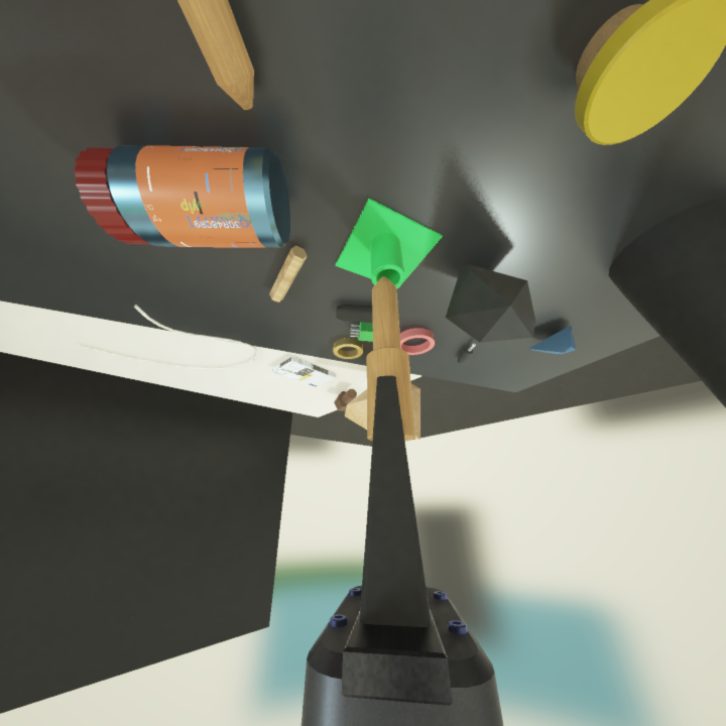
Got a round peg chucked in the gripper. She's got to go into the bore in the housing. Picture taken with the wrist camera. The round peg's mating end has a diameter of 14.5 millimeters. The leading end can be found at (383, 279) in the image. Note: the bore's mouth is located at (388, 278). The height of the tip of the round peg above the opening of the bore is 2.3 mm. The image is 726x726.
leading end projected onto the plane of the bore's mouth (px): (383, 276)

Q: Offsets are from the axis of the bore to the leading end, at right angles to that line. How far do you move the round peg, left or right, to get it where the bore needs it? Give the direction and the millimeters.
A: 3 mm right

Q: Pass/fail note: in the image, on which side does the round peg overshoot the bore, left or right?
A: Left
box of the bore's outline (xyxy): [376, 268, 400, 287]

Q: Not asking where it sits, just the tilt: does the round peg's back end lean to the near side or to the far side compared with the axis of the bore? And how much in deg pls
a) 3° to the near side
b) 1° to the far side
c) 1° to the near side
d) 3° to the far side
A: d

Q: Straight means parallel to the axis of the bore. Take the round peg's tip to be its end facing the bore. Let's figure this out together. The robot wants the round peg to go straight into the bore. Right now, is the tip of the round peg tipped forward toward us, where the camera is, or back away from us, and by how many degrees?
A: Forward toward us, 3 degrees.
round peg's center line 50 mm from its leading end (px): (387, 353)
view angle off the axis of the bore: 45°
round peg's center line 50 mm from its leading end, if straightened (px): (389, 351)

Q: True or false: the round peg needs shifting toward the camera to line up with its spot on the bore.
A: False

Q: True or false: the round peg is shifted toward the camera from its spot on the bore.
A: True

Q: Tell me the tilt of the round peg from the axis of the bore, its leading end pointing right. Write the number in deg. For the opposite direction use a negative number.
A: 1
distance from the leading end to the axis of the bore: 0.3 cm
